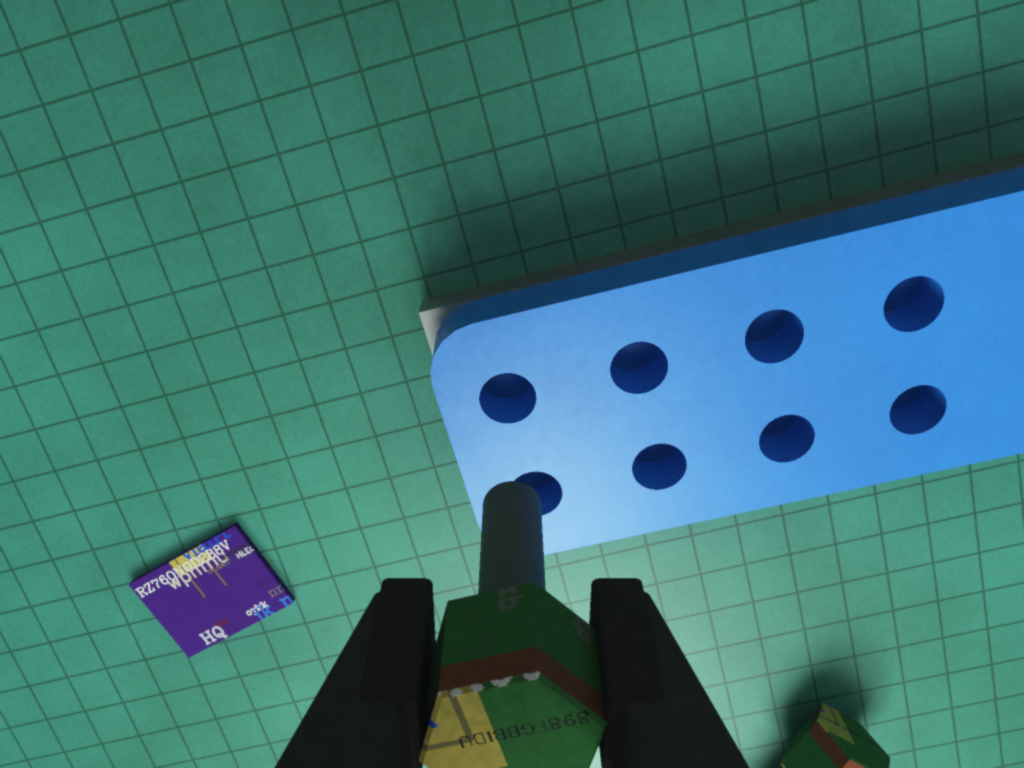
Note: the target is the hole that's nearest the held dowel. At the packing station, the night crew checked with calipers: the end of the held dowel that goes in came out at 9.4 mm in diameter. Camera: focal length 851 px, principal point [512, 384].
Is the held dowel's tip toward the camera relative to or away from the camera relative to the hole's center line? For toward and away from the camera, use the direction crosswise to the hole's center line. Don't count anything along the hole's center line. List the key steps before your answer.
Leading end at [512, 505], hole at [507, 398]
Gap along the axis ≈ 38.6 mm
Pushed straight in, it lands at [508, 394]
Its miss has a component of 4.5 px toward the camera
Scale that way ≈ 4.41 px/mm
Offset = 4.5 / 4.41 = 1.0 mm
Answer: Toward

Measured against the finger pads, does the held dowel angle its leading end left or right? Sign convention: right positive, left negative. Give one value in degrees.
0

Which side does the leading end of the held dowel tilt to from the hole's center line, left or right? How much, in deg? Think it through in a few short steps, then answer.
Leading end at [512, 505]
30 mm back along its center line: [512, 639]
If it were straight, that would be at [516, 640]
The difference has a component of 4.3 px left
At about 7.77 px/mm, that's 4.3 / 7.77 = 0.6 mm
Its tail end leans asin(0.6 / 30) = 1° that way, so its leading end points right
Answer: Right, 1 degree

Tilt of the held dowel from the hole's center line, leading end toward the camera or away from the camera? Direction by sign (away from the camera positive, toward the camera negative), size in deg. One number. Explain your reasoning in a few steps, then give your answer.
If it were straight, the held dowel would be seen about 35° from end-on
It's seen about 35° from end-on
Its tail end leans 35 - 35 = 0°
Answer: 0

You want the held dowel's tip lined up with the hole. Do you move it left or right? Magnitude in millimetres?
Left, 0.1 mm

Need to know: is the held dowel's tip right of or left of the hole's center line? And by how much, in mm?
Right, 0.1 mm
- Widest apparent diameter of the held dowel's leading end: 58 px
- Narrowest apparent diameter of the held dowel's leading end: 48 px
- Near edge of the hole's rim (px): [507, 372]
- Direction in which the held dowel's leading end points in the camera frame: [0.00, -0.45, 0.90]
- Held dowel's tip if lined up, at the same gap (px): [511, 511]
